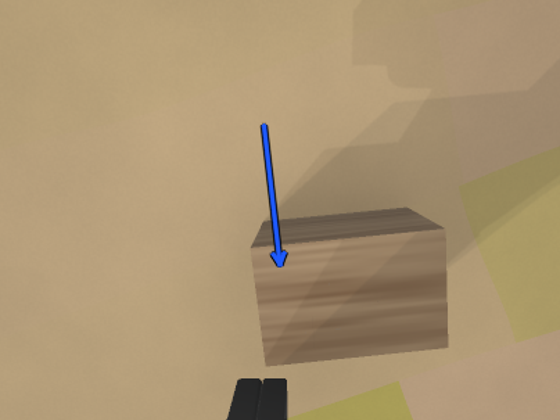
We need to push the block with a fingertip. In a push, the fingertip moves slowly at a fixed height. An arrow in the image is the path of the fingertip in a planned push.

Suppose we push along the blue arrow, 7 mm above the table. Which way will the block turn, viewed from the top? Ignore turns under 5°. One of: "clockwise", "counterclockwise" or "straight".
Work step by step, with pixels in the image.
The push goes from (264, 125) to (280, 264).
In the image, it goes mostly down.
The center of mass is at (345, 277). Projected to the push's height, it's at (341, 267).
The push's line passes left of the center of mass.
Pushing down, left of the center of mass, turns it counterclockwise.
Answer: counterclockwise
